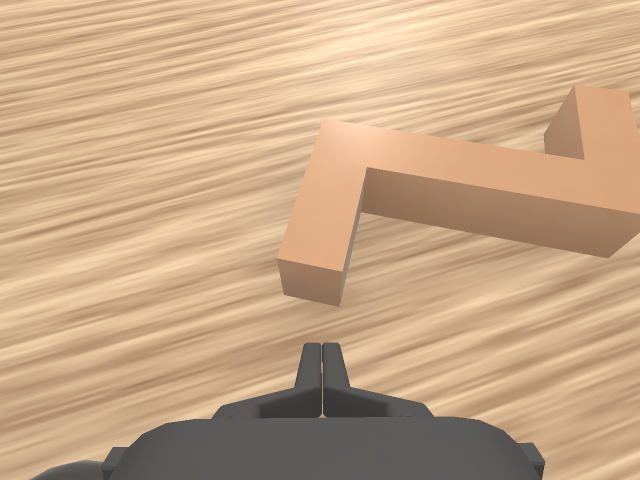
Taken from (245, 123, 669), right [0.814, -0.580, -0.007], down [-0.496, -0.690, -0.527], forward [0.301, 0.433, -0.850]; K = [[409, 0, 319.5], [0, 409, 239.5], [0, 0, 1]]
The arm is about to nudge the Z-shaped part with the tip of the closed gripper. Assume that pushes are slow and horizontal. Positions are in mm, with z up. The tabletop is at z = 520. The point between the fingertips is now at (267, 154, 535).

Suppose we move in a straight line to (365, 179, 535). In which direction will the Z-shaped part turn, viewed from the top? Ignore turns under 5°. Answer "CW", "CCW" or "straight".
straight
